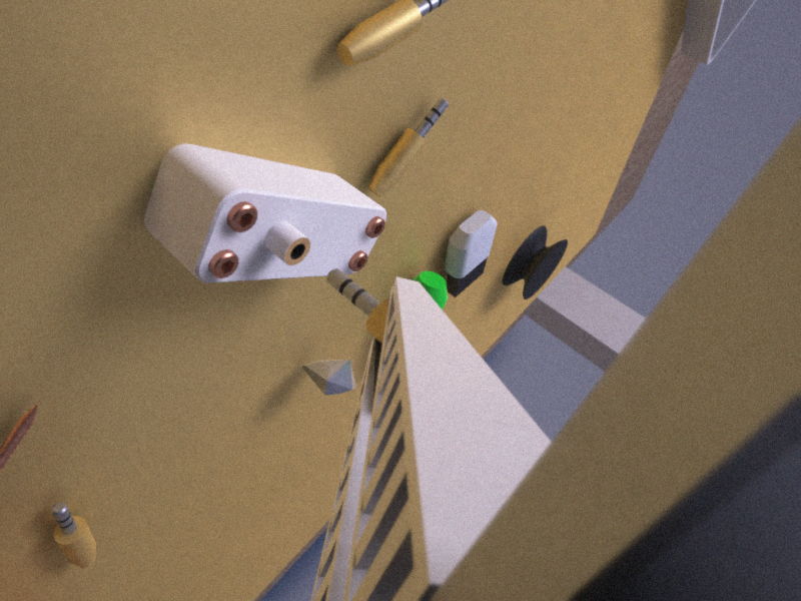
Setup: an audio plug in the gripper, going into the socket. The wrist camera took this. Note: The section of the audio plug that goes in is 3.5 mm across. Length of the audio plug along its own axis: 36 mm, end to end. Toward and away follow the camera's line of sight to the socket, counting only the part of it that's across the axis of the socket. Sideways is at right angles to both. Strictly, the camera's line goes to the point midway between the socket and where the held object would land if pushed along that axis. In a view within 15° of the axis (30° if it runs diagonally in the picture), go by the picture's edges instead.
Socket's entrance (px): (297, 251)
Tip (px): (331, 274)
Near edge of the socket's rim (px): (293, 248)
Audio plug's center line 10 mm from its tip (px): (366, 302)
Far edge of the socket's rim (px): (302, 255)
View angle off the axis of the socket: 55.0 degrees
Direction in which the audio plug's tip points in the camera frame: [-0.72, -0.57, 0.39]
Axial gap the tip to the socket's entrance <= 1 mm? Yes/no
No
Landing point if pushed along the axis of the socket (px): (294, 244)
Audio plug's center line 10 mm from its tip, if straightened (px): (366, 302)
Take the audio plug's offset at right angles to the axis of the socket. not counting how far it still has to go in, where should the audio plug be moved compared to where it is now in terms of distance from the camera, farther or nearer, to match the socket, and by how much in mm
farther, 3 mm
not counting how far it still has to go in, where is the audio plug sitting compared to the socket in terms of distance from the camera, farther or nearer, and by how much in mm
nearer, 3 mm
